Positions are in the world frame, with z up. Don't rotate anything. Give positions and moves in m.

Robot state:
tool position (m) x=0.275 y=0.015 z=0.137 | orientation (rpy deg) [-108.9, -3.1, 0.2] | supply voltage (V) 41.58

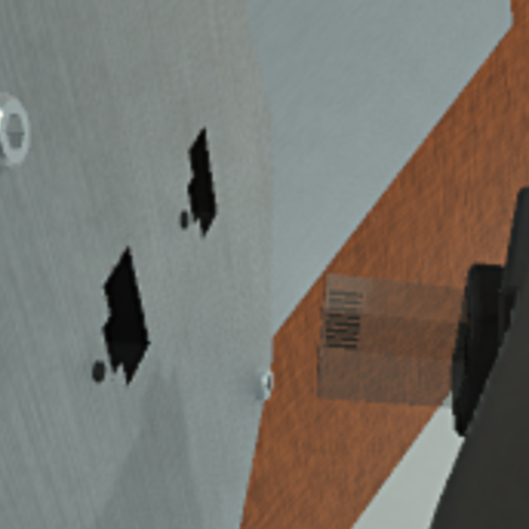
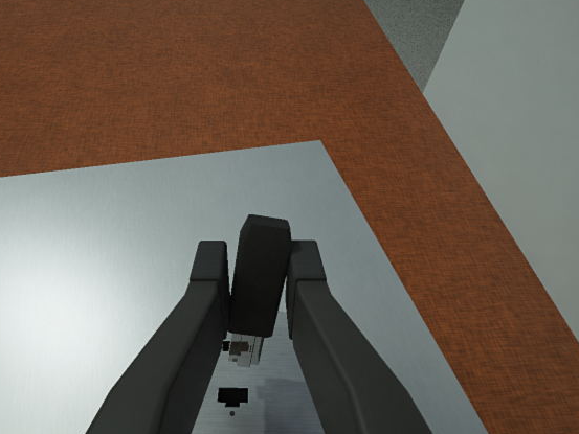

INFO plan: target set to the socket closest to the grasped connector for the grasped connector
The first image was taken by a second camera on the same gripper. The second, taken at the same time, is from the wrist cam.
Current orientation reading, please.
[-108.9, -3.1, 0.2]
